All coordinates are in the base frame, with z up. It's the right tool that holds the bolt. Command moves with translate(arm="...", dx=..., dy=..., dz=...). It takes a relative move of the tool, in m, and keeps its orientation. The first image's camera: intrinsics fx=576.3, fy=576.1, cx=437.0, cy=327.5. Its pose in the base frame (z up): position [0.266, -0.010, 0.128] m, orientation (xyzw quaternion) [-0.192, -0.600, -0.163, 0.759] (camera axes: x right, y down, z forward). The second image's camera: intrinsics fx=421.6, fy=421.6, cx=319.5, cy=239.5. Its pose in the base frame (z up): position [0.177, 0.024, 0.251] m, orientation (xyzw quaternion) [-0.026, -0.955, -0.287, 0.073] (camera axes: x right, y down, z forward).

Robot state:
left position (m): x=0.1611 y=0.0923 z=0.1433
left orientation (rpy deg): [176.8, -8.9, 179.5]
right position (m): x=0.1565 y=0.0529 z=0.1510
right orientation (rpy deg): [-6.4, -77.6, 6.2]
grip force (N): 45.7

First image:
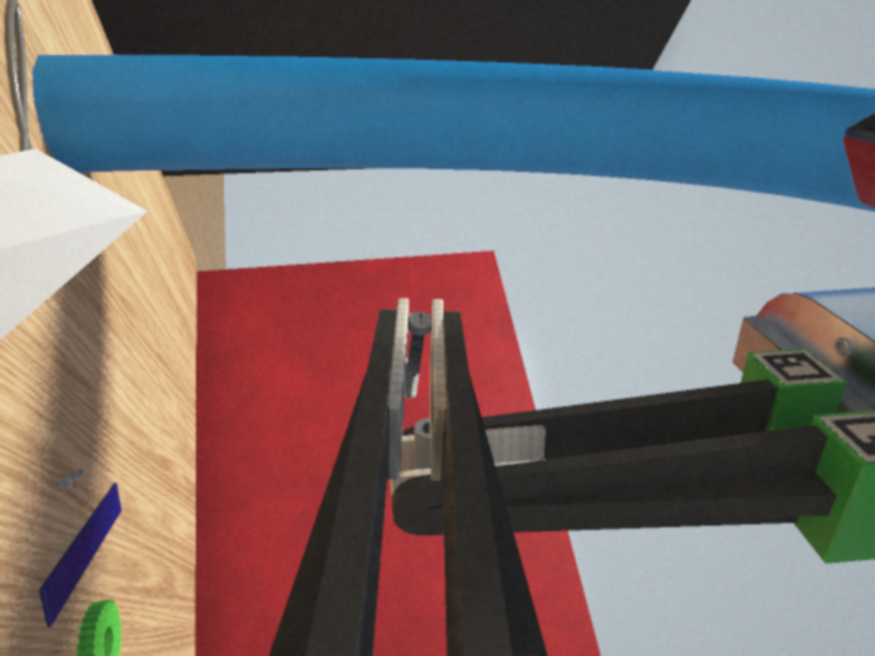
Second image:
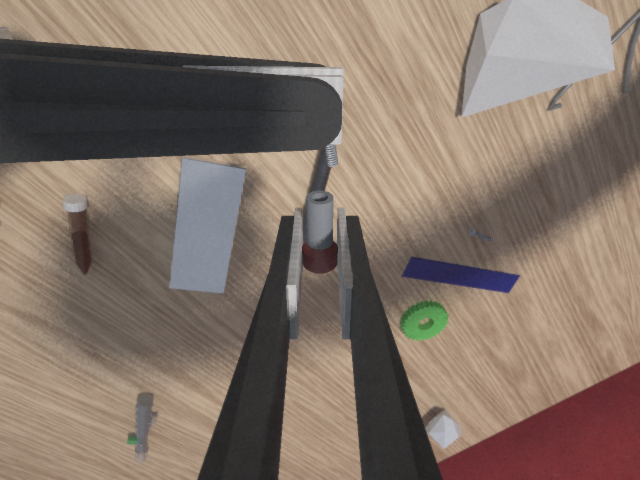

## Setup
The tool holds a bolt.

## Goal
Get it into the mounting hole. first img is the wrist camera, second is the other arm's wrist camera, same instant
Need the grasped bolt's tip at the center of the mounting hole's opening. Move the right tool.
translate(arm="right", dx=0.0043, dy=0.0072, dz=0.0041)

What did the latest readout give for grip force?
45.7 N
